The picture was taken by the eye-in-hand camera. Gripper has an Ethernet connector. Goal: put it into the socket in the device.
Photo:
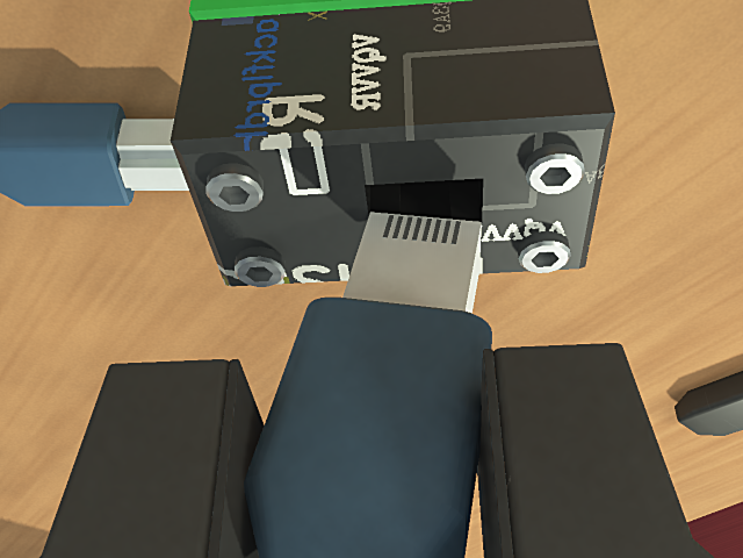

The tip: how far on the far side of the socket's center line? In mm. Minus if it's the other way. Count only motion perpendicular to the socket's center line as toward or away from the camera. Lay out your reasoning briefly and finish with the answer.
Tip at (426, 239), socket at (424, 204)
Gap along the axis ≈ 3.0 mm
Pushed straight in, it lands at (425, 217)
Its miss has a component of 12.7 px further from the camera
Scale that way ≈ 6.08 px/mm
Offset = 12.7 / 6.08 = 2.1 mm
So: 2.1
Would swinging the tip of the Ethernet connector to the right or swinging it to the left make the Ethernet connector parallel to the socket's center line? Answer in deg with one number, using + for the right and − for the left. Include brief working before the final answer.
Tip at (426, 239)
30 mm back along its center line: (366, 480)
If it were straight, that would be at (439, 513)
The difference has a component of 69.5 px to the left
At about 11.94 px/mm, that's 69.5 / 11.94 = 5.8 mm
Its tail end leans asin(5.8 / 30) = 11° that way, so its tip points to the right
So: -11
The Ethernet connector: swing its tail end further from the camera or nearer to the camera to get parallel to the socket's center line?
Further
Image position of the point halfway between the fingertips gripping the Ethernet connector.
(371, 421)
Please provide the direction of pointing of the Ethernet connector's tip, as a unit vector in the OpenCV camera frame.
[0.21, -0.69, 0.69]
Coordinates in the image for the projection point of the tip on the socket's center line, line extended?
(426, 226)
